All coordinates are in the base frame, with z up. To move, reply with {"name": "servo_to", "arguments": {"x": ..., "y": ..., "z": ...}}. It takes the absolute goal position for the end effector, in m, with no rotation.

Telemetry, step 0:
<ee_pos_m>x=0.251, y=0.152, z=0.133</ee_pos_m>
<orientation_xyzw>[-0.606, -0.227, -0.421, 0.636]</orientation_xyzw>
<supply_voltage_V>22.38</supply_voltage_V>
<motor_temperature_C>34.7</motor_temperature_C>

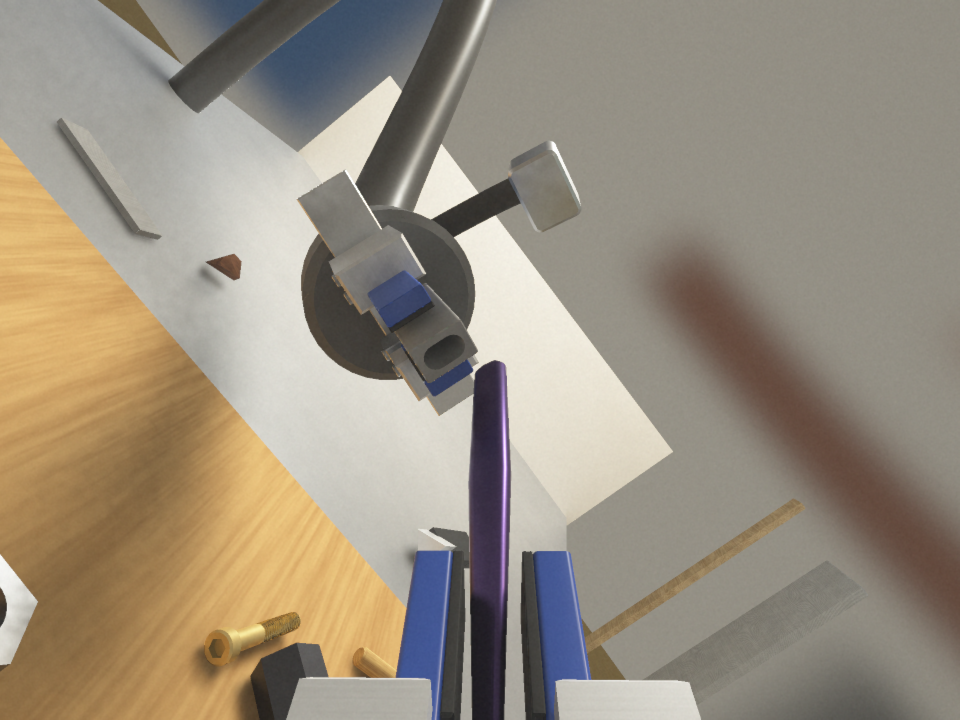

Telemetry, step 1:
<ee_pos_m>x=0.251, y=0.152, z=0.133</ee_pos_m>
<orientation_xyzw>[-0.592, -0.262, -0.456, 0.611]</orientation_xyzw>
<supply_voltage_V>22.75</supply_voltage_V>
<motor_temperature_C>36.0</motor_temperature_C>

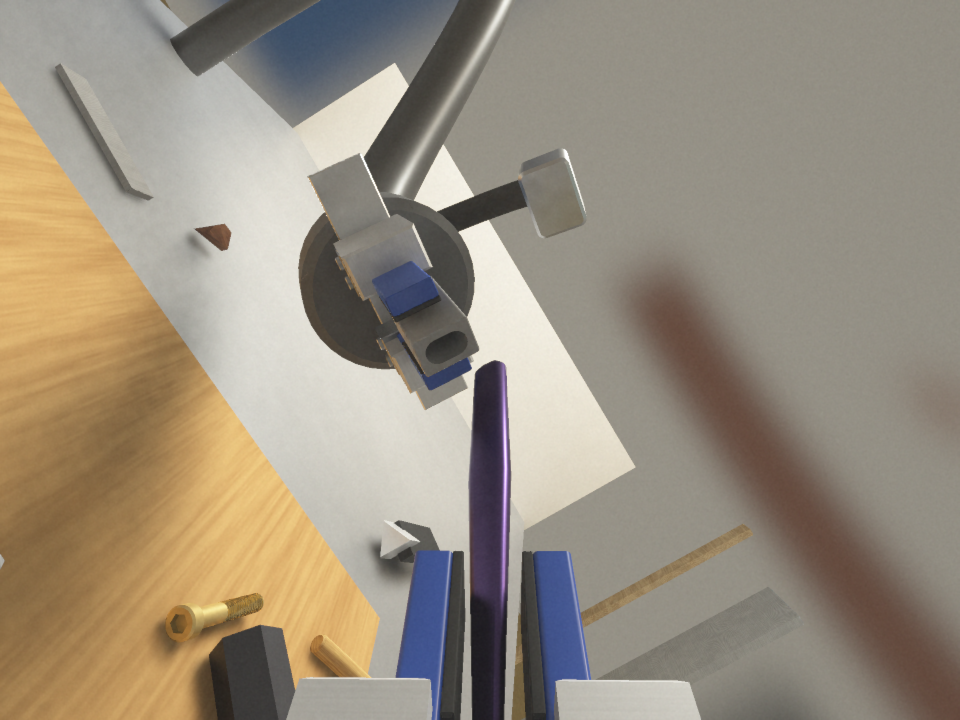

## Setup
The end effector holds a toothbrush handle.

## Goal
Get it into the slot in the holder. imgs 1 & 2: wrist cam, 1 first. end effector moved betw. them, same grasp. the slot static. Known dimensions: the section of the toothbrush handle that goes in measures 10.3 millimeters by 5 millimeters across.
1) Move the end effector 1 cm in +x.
{"name": "servo_to", "arguments": {"x": 0.261, "y": 0.152, "z": 0.133}}

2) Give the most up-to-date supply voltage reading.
22.75 V
